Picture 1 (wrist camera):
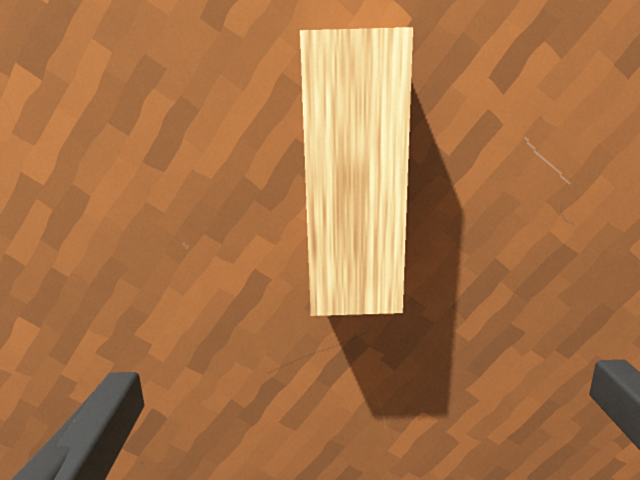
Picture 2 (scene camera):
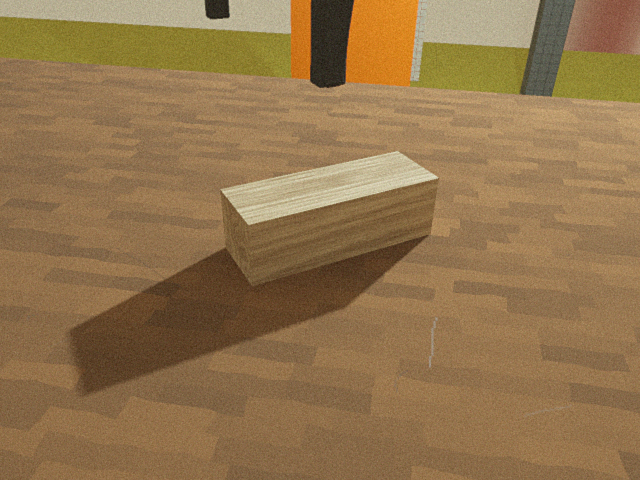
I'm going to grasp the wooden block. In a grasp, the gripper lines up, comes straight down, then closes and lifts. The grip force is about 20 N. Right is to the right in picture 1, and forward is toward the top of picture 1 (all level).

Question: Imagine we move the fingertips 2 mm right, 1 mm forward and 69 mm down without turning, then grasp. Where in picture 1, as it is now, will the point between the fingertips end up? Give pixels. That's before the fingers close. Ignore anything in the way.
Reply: (350, 259)

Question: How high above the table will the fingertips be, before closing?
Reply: 21 mm

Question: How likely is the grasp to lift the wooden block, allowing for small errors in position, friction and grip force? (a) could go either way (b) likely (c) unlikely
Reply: b

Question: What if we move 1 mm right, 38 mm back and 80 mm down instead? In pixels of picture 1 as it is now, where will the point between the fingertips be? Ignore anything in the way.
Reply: (343, 339)

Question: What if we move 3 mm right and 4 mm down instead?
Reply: (379, 370)

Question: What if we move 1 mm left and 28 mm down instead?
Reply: (352, 317)
